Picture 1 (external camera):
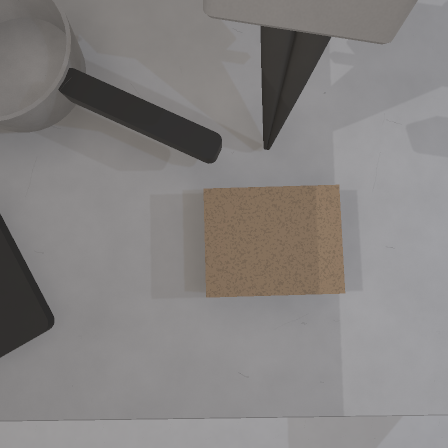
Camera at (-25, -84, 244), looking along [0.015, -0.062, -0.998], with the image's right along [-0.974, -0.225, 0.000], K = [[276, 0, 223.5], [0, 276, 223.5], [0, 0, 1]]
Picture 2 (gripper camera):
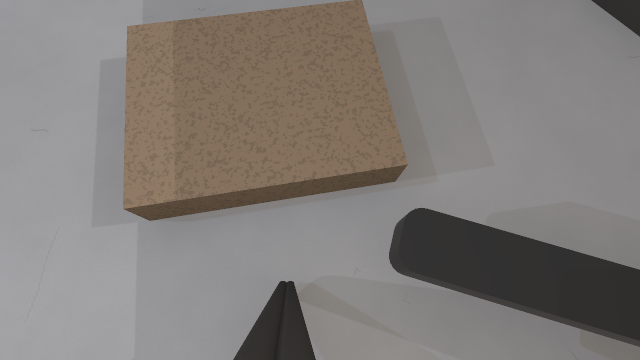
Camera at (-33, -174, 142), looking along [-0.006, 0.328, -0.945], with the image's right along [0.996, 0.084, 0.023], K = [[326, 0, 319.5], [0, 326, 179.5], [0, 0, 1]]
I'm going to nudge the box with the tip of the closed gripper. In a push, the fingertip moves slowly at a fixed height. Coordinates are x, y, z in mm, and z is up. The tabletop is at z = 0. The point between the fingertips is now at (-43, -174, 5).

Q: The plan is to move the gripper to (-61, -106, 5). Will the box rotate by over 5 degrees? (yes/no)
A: no
